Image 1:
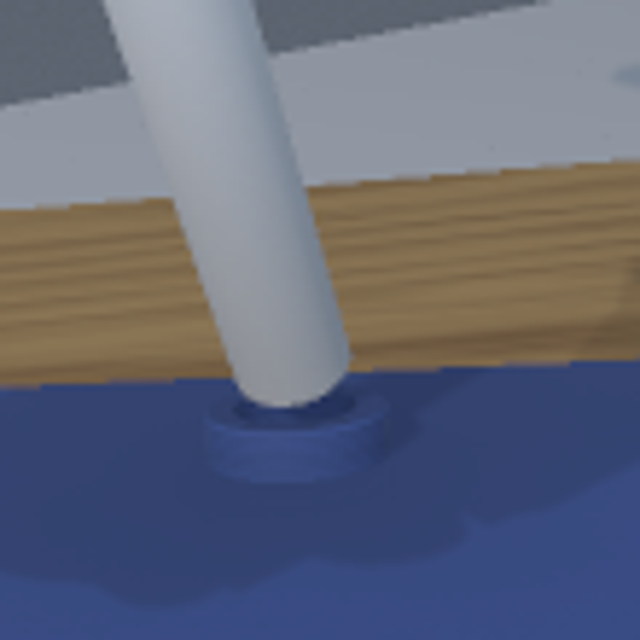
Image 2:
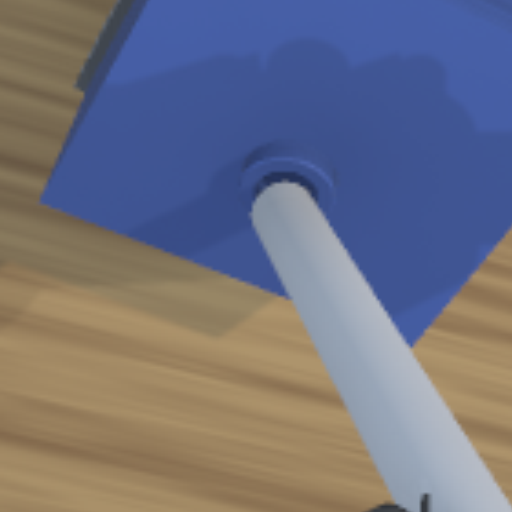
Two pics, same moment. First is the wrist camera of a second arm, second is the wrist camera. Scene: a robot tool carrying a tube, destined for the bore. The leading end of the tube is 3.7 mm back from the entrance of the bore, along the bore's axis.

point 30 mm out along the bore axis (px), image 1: (272, 39)
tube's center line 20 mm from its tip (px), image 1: (233, 176)
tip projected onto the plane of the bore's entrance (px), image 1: (295, 406)
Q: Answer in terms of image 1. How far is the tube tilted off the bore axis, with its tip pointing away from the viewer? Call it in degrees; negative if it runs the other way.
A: +29
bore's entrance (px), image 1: (295, 406)
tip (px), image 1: (292, 363)
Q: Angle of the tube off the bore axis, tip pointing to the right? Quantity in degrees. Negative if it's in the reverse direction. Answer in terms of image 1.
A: +10
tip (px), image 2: (282, 211)
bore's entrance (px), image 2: (286, 195)
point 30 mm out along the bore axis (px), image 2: (253, 348)
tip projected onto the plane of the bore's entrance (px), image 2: (286, 194)
